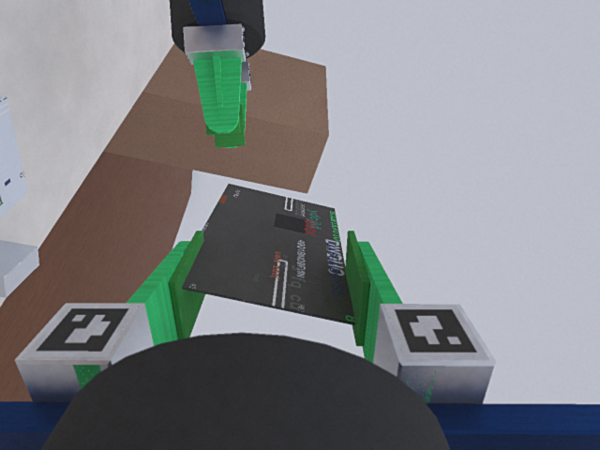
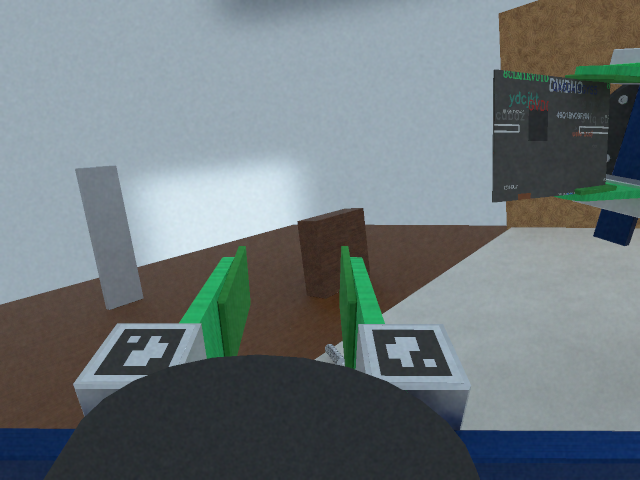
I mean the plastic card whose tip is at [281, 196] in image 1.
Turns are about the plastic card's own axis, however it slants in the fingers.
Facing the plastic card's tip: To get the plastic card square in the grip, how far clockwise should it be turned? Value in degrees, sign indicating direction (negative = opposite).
14
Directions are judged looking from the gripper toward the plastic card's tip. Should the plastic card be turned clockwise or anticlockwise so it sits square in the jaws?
Anticlockwise
